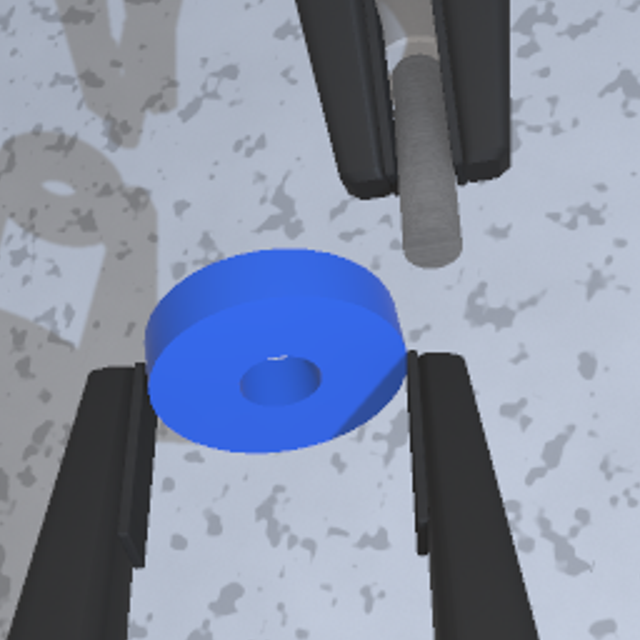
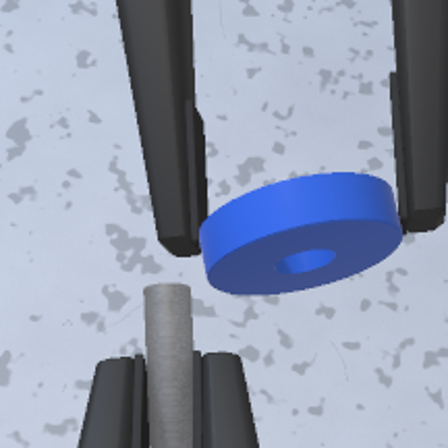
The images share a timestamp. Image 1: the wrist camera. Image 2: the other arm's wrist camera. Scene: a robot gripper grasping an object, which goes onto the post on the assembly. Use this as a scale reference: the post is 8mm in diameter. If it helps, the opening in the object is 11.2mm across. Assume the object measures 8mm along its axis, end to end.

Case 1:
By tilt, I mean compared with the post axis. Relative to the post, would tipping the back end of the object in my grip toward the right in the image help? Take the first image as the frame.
No

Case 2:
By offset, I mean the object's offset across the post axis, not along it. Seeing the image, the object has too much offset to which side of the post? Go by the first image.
The left

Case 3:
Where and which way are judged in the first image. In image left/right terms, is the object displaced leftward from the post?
Yes

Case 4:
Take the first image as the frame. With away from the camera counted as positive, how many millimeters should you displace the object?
-10.9 mm

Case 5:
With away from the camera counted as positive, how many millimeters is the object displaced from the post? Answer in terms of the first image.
10.9 mm
